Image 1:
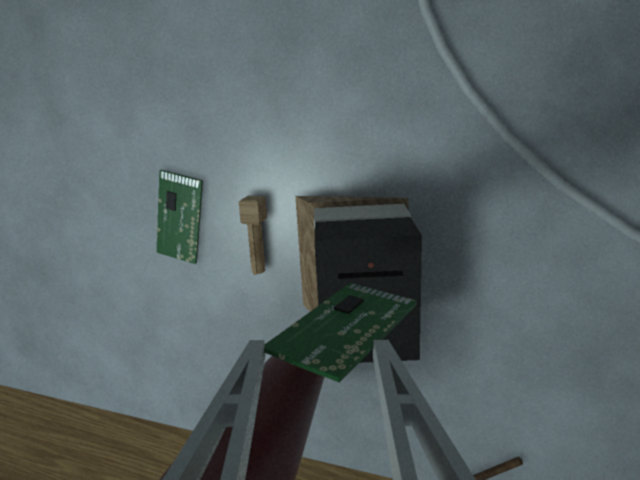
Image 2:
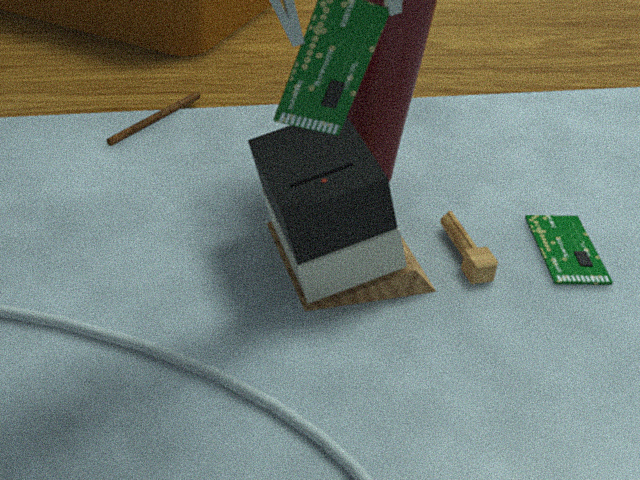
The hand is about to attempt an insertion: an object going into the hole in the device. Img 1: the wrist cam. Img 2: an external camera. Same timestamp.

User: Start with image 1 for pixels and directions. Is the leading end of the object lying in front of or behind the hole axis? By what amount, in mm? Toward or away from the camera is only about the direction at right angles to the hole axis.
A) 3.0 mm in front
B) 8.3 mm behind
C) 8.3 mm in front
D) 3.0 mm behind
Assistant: A

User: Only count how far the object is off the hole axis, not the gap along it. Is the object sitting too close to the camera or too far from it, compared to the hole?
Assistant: Too close

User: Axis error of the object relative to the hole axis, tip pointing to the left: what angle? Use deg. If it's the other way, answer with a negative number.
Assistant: -32

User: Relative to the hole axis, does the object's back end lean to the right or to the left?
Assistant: left

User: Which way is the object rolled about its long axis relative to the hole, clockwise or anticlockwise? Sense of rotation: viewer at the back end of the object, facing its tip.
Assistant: clockwise

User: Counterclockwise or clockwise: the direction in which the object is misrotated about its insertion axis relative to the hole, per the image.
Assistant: clockwise
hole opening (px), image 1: [371, 274]
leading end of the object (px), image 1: [382, 293]
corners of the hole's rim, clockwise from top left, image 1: [338, 273], [404, 270], [404, 275], [338, 278]
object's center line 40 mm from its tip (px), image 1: [314, 350]
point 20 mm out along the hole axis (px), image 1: [376, 297]
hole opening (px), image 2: [321, 175]
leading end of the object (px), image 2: [306, 127]
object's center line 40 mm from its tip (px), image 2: [348, 20]
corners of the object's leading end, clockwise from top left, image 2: [273, 119], [337, 133], [338, 135], [273, 121]
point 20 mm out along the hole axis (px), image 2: [309, 130]
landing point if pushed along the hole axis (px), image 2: [320, 181]
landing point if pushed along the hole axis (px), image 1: [374, 266]

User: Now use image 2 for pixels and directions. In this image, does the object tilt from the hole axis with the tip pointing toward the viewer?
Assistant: yes
